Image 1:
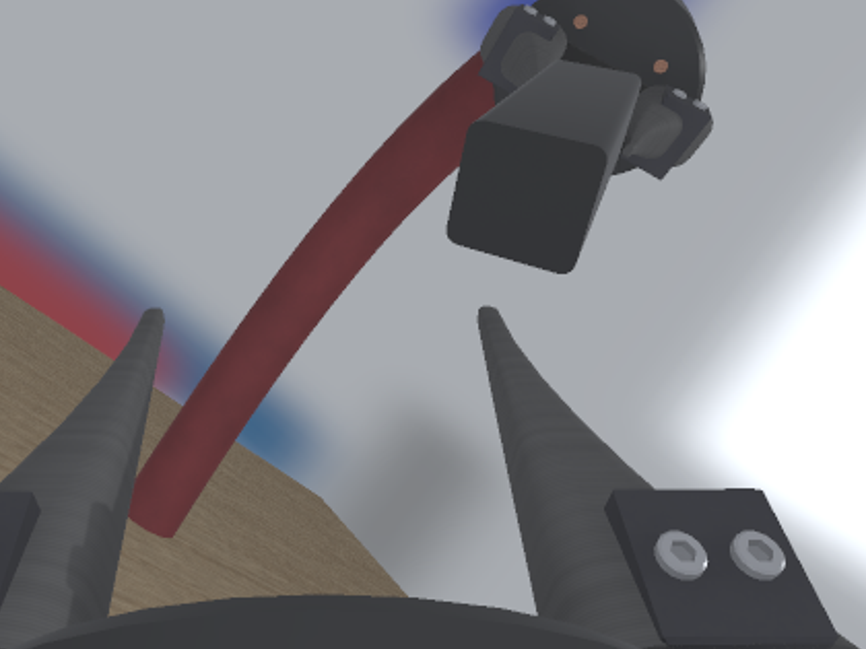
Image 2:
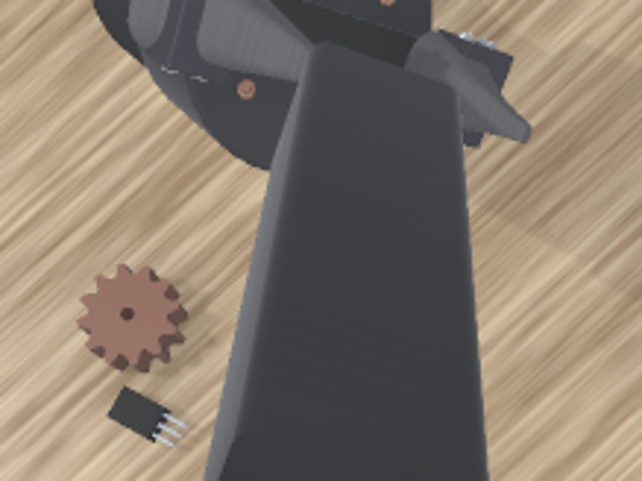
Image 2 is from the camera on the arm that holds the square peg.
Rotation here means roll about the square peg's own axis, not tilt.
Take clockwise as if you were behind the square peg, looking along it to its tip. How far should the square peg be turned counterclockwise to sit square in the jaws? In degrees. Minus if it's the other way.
19

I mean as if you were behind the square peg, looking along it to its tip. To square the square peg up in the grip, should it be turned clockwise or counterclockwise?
Counterclockwise

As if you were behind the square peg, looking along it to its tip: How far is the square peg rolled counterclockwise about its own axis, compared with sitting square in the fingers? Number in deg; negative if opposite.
-19

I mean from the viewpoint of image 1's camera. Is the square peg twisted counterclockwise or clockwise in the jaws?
Counterclockwise
